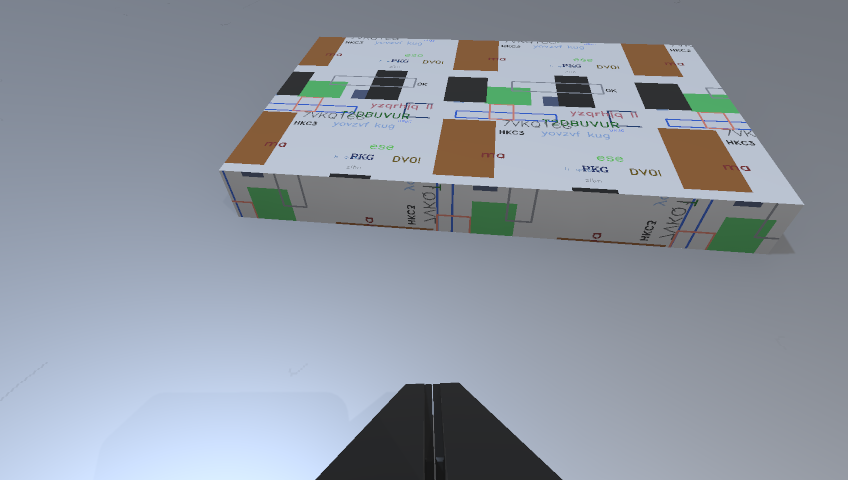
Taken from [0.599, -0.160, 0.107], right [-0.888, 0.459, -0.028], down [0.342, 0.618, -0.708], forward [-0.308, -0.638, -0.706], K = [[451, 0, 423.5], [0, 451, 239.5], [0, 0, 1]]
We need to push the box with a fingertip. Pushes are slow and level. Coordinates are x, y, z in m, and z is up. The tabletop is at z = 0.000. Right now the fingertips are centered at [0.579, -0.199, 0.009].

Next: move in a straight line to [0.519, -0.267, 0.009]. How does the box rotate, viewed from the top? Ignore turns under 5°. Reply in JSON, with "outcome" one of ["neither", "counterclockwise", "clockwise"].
{"outcome": "neither"}

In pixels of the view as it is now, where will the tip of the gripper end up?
[490, 172]
